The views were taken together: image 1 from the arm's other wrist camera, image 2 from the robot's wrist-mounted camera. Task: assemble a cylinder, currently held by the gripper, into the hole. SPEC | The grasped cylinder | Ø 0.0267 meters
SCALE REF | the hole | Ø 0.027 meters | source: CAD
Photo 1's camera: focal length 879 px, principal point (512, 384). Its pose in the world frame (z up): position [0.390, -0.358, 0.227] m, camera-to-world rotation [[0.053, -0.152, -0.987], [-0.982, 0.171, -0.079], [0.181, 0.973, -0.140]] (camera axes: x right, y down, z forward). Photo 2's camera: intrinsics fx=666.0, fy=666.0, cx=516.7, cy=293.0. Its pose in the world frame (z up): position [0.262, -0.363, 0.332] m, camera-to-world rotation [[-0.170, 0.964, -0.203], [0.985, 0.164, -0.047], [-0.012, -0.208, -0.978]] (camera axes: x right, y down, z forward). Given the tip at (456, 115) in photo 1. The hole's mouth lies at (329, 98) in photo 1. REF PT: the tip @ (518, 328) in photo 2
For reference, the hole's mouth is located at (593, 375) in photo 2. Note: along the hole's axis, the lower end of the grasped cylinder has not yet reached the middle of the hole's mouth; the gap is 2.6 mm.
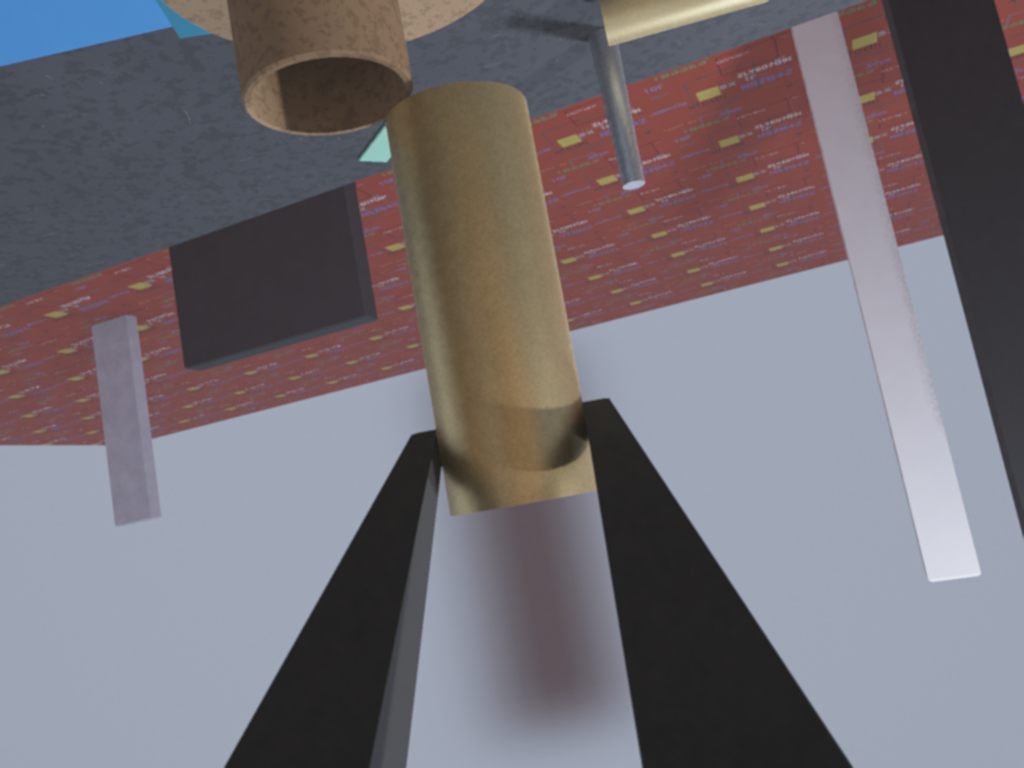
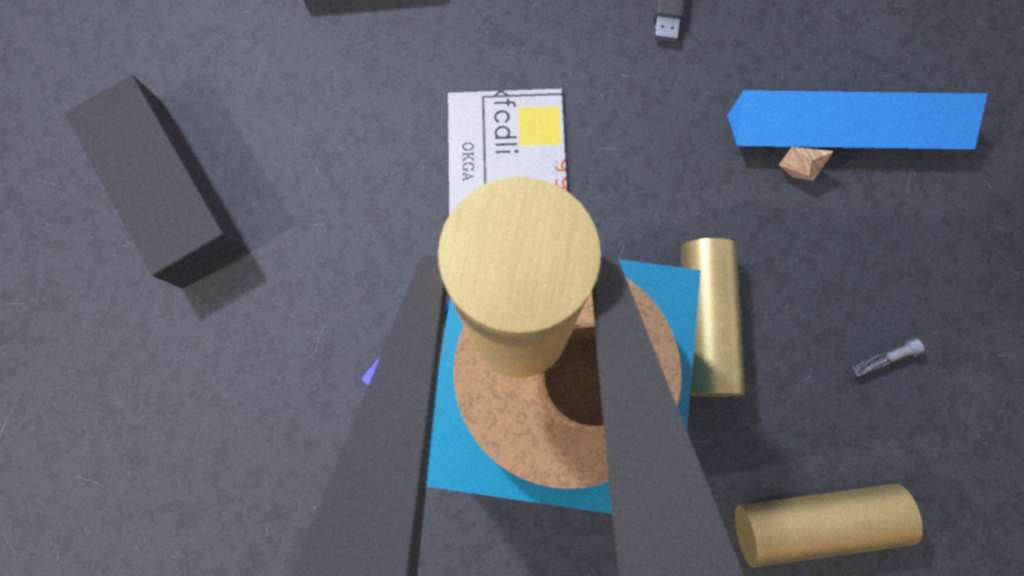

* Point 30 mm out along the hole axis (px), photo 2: (607, 364)
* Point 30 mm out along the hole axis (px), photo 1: (356, 260)
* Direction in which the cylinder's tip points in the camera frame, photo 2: [0.00, 0.22, 0.97]

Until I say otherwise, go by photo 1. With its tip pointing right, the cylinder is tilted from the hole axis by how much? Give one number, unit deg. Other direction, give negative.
0
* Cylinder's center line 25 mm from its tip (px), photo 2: (519, 310)
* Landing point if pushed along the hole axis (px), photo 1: (454, 103)

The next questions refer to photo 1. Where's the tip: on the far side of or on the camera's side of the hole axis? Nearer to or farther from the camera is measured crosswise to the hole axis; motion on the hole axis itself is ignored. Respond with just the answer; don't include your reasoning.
Far side

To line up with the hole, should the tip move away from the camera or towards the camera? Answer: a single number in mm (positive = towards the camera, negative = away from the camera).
+9
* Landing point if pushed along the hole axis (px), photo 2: (519, 330)
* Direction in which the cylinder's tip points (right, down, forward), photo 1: [-0.17, -0.98, 0.12]

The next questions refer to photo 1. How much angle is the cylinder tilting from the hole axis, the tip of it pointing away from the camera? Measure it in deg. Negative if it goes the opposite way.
-1

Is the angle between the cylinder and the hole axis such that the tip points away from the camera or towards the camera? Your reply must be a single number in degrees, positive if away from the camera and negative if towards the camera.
-1
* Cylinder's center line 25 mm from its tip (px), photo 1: (479, 243)
